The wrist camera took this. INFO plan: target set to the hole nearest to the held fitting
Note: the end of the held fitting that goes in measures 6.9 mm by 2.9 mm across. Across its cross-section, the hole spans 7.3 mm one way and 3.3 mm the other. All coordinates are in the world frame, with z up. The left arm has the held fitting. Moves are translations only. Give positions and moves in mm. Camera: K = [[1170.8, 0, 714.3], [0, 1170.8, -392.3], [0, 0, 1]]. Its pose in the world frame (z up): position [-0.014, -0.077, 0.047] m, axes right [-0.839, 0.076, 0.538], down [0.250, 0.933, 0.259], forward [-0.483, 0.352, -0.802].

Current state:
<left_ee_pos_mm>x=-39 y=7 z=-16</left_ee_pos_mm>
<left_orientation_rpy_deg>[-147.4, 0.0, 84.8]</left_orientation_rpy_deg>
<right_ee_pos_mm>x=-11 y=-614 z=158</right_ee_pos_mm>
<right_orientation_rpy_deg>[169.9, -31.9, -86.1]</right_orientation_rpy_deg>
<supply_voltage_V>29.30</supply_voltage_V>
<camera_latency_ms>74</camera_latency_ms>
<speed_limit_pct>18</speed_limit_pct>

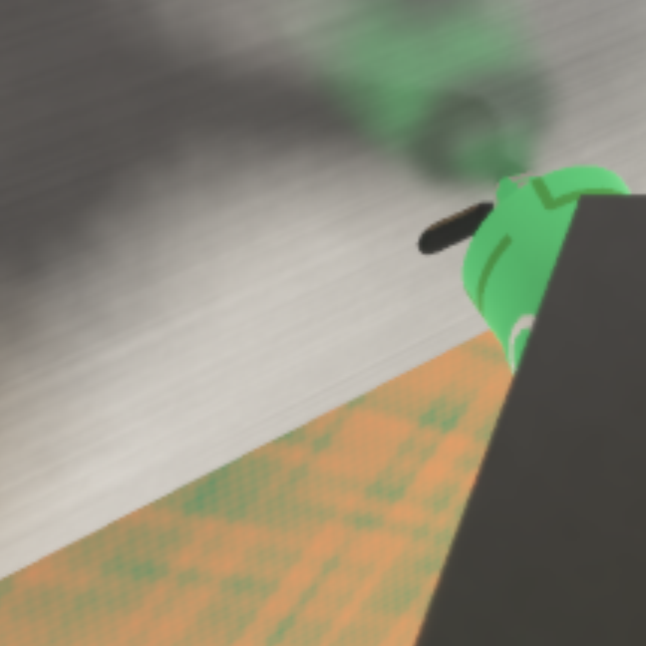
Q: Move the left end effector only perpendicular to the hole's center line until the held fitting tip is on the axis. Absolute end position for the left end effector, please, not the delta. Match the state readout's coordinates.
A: x=-33 y=9 z=-16
